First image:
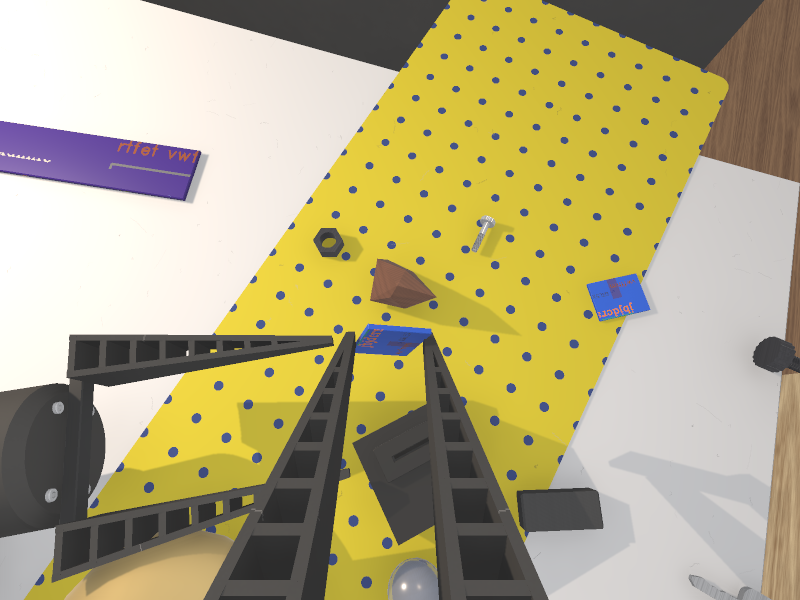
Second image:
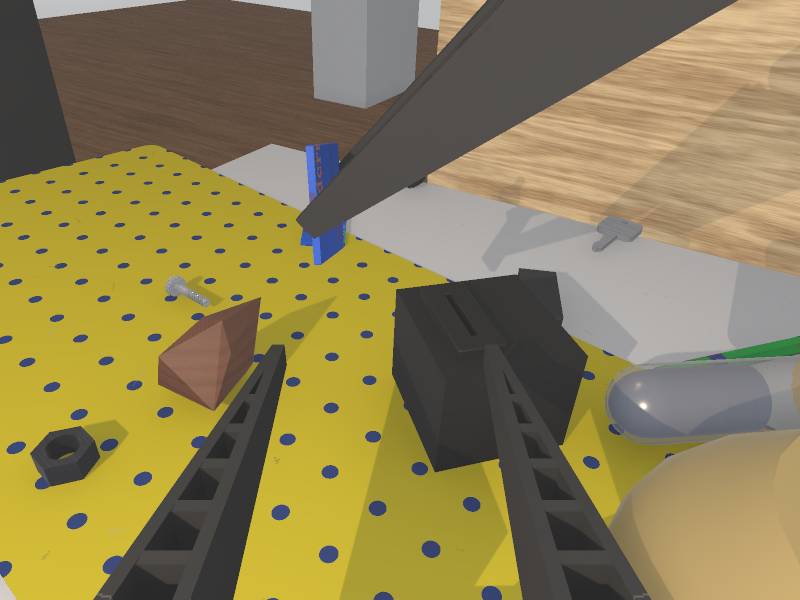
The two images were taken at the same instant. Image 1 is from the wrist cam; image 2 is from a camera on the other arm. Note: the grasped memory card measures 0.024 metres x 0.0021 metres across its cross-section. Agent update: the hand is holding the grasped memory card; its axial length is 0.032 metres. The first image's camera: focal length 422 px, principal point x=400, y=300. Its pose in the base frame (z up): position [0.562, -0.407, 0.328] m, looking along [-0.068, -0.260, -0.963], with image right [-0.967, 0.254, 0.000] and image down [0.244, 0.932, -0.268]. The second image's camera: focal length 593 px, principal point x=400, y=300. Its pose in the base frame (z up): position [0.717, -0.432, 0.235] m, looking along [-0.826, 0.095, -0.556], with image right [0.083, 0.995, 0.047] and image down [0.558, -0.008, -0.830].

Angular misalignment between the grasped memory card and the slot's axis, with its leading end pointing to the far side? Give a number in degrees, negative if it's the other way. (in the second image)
-17
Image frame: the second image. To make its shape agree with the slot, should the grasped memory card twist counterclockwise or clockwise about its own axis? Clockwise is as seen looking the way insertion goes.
Counterclockwise
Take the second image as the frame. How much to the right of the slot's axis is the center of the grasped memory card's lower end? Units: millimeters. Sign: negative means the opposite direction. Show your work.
Leading end at x=329, y=256, slot at x=460, y=313
Gap along the axis ≈ 25.4 mm
Pushed straight in, it lands at x=331, y=325
Its miss has a component of 128.4 px left
Scale that way ≈ 3.06 px/mm
Offset = 128.4 / 3.06 = 42.0 mm
=> -42.0
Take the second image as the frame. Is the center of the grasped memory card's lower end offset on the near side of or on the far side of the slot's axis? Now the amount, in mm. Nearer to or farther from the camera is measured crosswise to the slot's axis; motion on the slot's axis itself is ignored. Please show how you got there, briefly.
Leading end at x=329, y=256, slot at x=460, y=313
Gap along the axis ≈ 25.4 mm
Pushed straight in, it lands at x=331, y=325
Its miss has a component of 19.2 px to the near side
Scale that way ≈ 1.78 px/mm
Offset = 19.2 / 1.78 = 10.8 mm
=> Near side, 10.8 mm
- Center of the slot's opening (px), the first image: x=417, y=446
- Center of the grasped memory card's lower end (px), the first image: x=379, y=352
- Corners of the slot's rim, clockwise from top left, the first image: x=392, y=456, x=438, y=431, x=441, y=436, x=394, y=461
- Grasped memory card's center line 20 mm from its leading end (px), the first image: x=391, y=338
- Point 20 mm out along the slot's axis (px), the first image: x=418, y=449
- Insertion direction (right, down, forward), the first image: [0.00, 0.27, 0.96]
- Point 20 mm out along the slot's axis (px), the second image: x=467, y=261
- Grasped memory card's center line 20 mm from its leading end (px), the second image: x=325, y=187
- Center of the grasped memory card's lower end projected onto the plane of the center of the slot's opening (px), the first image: x=381, y=360
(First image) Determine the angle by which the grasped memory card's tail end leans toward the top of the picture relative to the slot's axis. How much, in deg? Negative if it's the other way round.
7
